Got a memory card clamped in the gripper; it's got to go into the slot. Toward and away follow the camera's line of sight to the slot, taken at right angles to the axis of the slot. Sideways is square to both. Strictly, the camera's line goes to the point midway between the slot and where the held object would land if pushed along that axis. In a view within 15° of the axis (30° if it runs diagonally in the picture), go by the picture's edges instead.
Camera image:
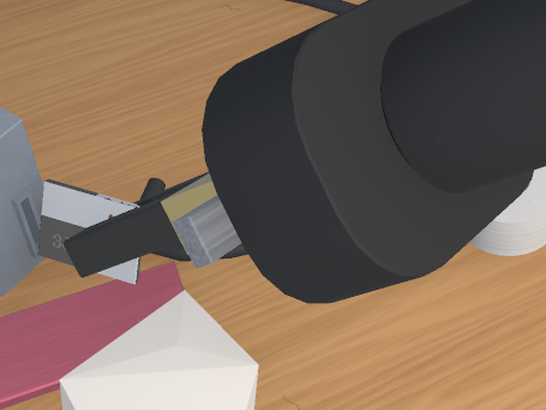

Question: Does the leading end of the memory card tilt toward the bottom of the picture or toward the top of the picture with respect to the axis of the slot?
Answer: down

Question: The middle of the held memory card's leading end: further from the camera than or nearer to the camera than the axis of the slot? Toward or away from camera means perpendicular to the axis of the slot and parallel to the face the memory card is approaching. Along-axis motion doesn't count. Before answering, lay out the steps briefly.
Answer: Leading end at (42, 217), slot at (33, 226)
Gap along the axis ≈ 3.1 mm
Pushed straight in, it lands at (34, 212)
Its miss has a component of 6.8 px nearer to the camera
Scale that way ≈ 1.98 px/mm
Offset = 6.8 / 1.98 = 3.4 mm
So: nearer

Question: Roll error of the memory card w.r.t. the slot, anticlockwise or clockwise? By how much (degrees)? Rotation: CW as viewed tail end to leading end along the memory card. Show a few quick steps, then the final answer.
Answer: Across its leading end, its midline runs from (39, 253) to (45, 179)
Matched to the slot, that would run from (50, 241) to (34, 191)
So it's rolled about 28° clockwise
So: 28° clockwise

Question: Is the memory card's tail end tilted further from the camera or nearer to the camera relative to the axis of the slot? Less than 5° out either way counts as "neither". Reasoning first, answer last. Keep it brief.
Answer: If it were straight, the memory card would be seen about 56° from end-on
It's seen about 63° from end-on
Its tail end leans 63 - 56 = 7° further from the camera, so its leading end points nearer to the camera
So: further

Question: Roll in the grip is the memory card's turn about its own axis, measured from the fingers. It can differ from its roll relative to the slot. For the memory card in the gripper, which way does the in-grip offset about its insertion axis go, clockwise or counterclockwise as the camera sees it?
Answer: clockwise

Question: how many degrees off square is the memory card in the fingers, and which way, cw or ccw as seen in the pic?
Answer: 8° cw
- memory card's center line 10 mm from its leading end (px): (73, 226)
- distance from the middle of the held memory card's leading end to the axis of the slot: 4.9 mm
